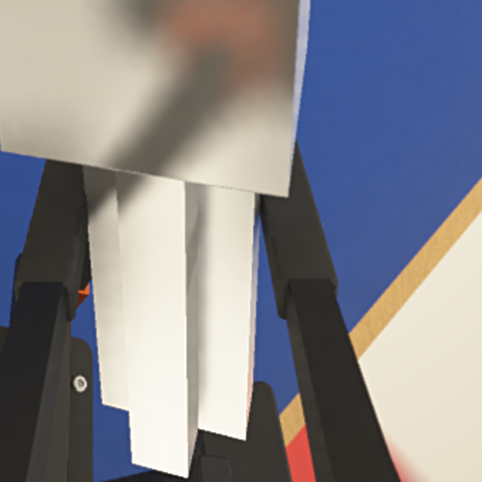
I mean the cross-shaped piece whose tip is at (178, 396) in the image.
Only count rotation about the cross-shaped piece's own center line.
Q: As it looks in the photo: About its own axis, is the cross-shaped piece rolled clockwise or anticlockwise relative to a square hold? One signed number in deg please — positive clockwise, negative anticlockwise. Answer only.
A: 15

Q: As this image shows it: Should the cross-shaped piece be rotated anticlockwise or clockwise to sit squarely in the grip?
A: anticlockwise

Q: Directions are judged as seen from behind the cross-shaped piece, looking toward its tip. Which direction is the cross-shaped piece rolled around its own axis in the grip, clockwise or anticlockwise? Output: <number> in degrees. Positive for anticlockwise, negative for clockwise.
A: -15
